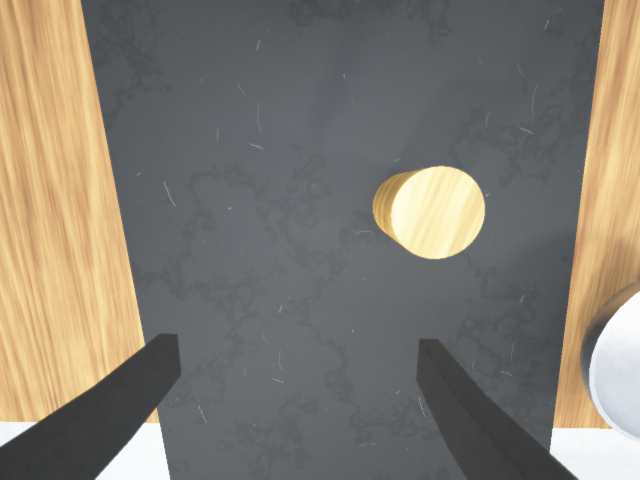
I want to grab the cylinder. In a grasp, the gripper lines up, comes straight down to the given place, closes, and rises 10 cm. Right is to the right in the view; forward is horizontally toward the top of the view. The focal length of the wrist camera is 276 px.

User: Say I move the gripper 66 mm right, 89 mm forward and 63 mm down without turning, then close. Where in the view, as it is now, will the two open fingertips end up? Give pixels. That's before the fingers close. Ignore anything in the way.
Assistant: (341, 143) and (511, 145)

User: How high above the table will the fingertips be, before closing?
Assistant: 29 mm

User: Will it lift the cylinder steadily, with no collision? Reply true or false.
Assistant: false
